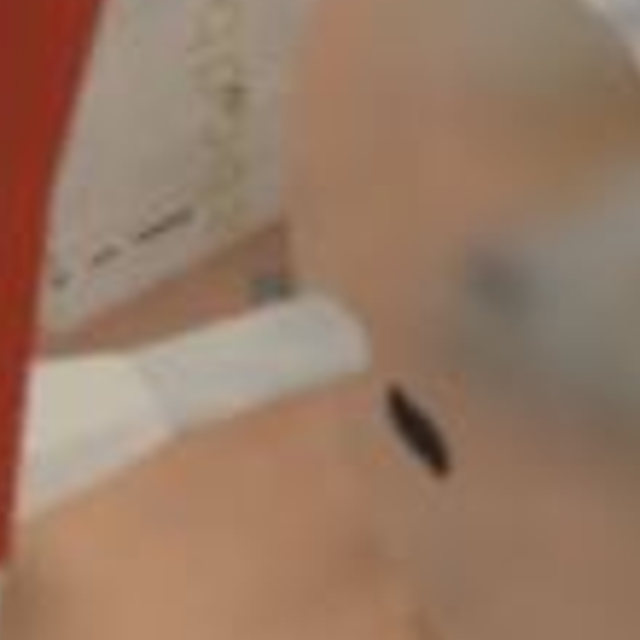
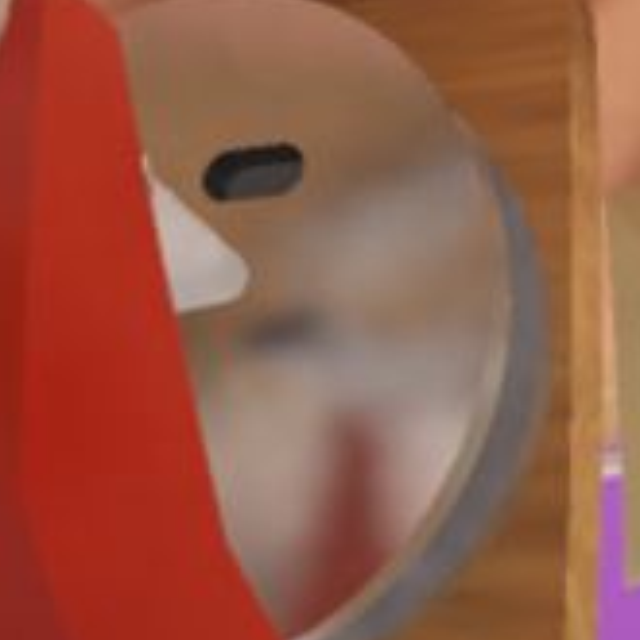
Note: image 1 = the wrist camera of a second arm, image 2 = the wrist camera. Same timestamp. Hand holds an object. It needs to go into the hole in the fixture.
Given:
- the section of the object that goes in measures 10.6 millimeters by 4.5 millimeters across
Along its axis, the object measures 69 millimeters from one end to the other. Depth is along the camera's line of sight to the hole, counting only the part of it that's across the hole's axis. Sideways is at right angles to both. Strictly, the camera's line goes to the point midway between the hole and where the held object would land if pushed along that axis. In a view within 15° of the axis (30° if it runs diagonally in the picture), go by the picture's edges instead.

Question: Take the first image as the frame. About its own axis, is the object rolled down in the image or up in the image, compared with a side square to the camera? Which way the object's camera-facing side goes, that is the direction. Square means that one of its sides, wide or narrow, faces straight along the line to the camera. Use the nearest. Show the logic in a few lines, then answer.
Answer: Across its tip, its midline runs from (341, 307) to (347, 350)
Square to the camera, that would run from (336, 305) to (352, 352)
So it's rolled about 31° down in the image
=> down

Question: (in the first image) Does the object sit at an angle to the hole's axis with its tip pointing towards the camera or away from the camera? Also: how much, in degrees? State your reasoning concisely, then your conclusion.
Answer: Tip at (344, 329)
20 mm back along its center line: (127, 401)
If it were straight, that would be at (132, 397)
The difference has a component of 7.0 px away from the camera
At about 3.38 px/mm, that's 7.0 / 3.38 = 2.1 mm
Its rear end leans asin(2.1 / 20) = 6° that way, so its tip points towards the camera
=> towards, 6 degrees

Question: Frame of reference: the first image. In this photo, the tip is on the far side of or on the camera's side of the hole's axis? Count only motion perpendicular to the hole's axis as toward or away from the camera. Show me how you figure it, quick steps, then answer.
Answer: The first image: tip at (344, 329), hole at (417, 431)
The second image: tip at (198, 286), hole at (252, 172)
Let g be the gap along the axis, d the offset away from the first image's camera, and s the offset downward in the first image
s ≈ -11.0 mm
In the first image it looks 2.9 mm out along the axis: 0.91 g + 0.42 d + 0.02 s = 2.9
In the second image it looks 11.4 mm across the axis (down is positive): -0.99 d - 0.15 s = 11.4
Solving: g = 8.0 mm, d = -9.8 mm
=> camera's side

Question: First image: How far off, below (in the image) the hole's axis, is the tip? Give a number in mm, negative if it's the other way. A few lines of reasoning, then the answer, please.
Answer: Tip at (344, 329), hole at (417, 431)
Gap along the axis ≈ 8.0 mm
Pushed straight in, it lands at (421, 304)
Its miss has a component of 119.0 px up in the image
Scale that way ≈ 10.81 px/mm
Offset = 119.0 / 10.81 = 11.0 mm
=> -11.0

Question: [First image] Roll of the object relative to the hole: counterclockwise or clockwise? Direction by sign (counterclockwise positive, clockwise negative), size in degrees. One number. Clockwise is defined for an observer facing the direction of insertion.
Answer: +11

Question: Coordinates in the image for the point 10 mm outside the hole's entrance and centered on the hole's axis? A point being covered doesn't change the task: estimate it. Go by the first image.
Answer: (325, 465)

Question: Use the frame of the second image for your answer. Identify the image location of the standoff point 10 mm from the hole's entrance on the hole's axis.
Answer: (201, 133)

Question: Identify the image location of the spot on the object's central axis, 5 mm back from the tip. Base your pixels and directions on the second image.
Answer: (173, 265)

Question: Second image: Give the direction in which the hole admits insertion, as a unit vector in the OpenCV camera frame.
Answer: [0.45, 0.47, 0.76]

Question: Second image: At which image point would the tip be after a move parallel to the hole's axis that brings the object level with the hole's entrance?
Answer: (240, 310)

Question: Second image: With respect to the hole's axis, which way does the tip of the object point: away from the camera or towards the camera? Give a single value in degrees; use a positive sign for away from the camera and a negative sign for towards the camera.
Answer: +1
